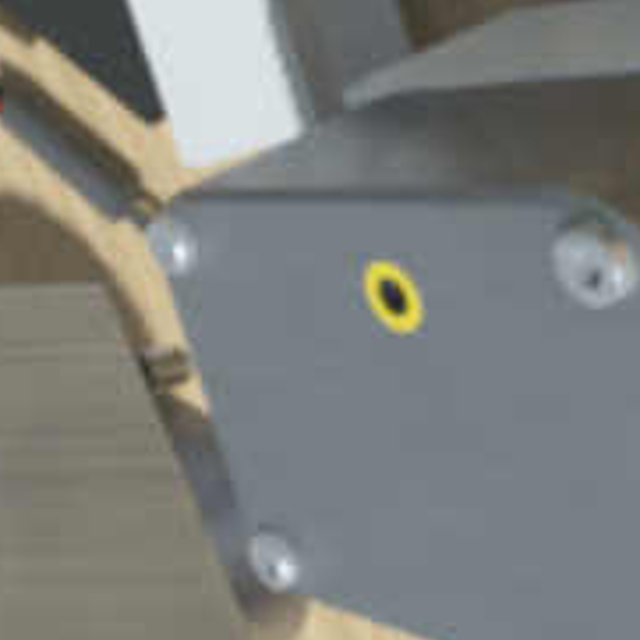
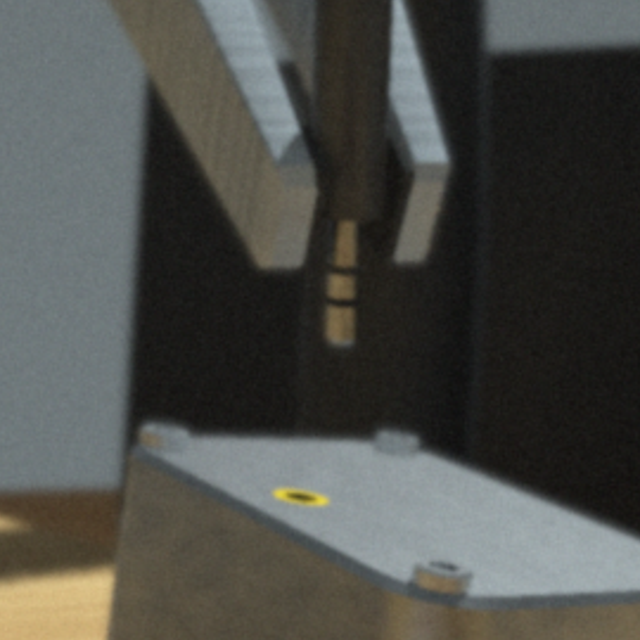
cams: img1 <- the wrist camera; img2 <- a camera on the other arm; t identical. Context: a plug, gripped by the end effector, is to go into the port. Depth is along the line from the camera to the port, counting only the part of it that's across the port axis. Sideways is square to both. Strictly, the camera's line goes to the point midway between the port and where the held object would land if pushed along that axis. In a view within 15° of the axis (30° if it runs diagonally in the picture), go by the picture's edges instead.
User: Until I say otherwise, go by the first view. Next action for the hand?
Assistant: Tilt the plug's rear end 11.2 degrees toward the bottom of the picture, pivoting on its leading end. Move the plug 3.4 mm toward the bottom of the picture and 4.4 mm to the near side. Then slide it straight in.
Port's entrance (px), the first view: [393, 296]
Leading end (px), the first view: [185, 363]
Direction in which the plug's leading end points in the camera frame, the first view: [0.90, -0.17, 0.41]
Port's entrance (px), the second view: [301, 497]
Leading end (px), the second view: [342, 341]
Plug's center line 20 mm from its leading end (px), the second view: [348, 155]
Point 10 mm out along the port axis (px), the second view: [314, 412]
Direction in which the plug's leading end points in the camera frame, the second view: [-0.04, 0.91, 0.41]
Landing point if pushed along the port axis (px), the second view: [314, 510]
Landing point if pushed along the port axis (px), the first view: [348, 276]
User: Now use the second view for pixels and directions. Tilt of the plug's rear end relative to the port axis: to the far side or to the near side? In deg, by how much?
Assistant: 8.8 degrees to the near side
